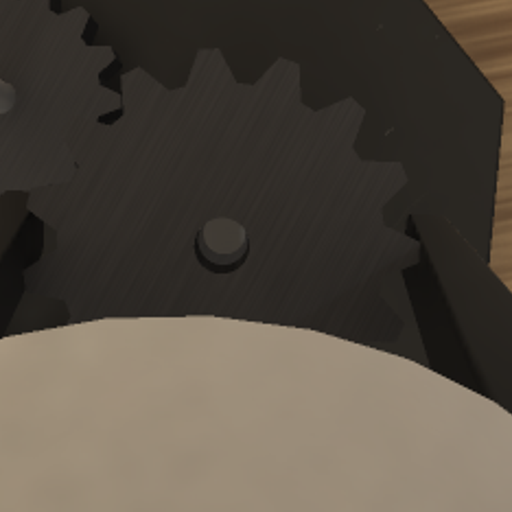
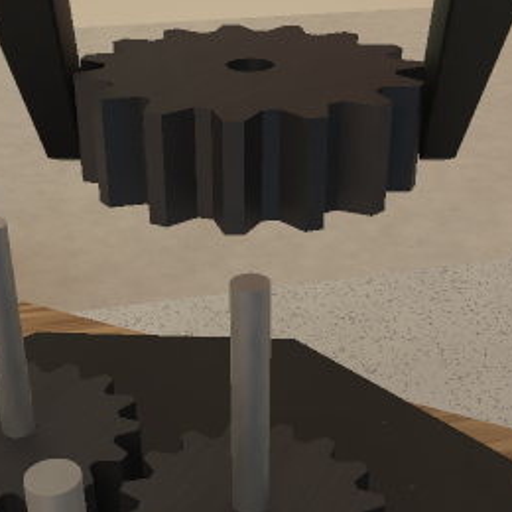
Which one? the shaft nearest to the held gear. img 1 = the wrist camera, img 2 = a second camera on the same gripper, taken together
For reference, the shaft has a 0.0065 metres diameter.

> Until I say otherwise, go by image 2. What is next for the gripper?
It's lined up and straight, so push it straight on.
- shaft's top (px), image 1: [224, 233]
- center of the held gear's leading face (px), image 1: [223, 239]
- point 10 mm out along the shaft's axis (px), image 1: [223, 235]
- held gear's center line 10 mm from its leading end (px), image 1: [222, 243]
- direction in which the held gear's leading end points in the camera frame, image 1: [-0.03, 0.07, 1.00]
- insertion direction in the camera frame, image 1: [-0.03, 0.08, 1.00]
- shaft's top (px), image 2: [250, 282]
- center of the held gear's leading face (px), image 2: [250, 164]
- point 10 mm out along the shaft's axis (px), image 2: [250, 224]
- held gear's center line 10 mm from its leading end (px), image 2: [250, 97]
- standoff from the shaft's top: 20 mm
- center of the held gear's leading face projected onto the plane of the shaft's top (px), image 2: [250, 282]
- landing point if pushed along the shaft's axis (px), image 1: [224, 233]
